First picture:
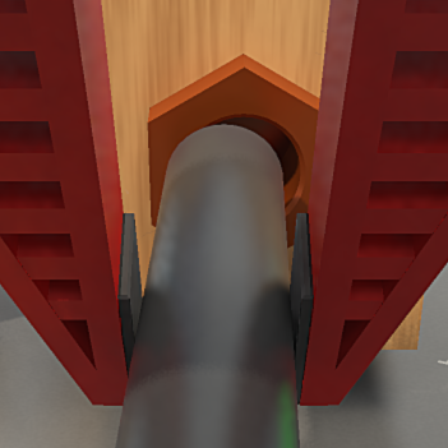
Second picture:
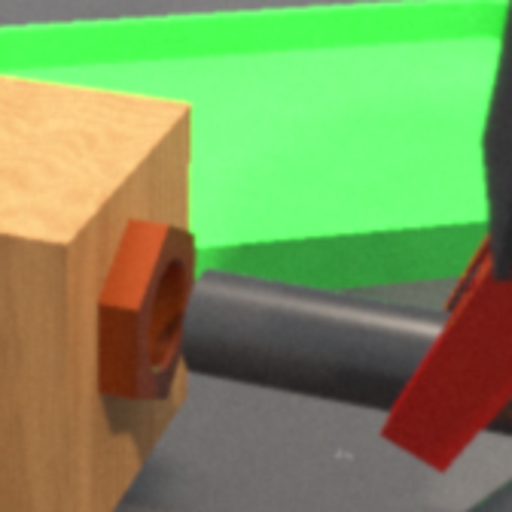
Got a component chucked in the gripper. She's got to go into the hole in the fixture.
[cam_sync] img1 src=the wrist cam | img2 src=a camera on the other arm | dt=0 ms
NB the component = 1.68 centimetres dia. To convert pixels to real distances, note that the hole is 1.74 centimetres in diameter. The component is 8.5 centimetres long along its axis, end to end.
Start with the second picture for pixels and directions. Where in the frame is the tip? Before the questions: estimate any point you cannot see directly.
(200, 320)
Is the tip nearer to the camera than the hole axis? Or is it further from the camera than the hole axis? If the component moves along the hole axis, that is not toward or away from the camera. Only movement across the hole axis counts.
Nearer
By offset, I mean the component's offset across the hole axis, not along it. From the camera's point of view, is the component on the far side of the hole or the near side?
The near side
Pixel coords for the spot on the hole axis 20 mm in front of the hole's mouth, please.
(288, 335)
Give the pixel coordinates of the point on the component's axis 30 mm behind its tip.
(385, 356)
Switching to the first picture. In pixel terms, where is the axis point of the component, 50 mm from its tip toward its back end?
(213, 367)
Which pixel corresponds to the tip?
(224, 181)
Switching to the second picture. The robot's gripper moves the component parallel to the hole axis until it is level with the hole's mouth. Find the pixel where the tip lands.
(162, 314)
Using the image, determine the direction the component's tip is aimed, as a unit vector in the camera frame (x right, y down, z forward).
[-0.94, -0.17, 0.29]
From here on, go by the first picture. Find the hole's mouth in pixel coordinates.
(242, 175)
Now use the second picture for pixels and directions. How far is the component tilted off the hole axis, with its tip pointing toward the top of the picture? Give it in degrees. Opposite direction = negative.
1
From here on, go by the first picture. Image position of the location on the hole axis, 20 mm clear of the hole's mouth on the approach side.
(246, 232)
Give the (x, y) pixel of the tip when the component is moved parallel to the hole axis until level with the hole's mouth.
(223, 165)
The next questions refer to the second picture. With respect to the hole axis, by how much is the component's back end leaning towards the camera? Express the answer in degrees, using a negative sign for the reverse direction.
1
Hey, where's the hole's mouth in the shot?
(167, 314)
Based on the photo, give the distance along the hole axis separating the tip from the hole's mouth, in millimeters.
6.4 mm
